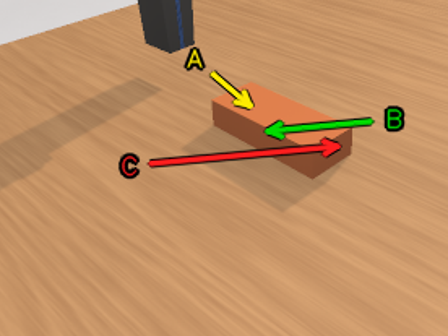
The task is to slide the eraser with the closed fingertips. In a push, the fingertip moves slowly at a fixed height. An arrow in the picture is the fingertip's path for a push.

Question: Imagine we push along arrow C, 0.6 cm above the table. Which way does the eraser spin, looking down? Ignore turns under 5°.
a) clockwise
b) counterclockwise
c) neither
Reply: b
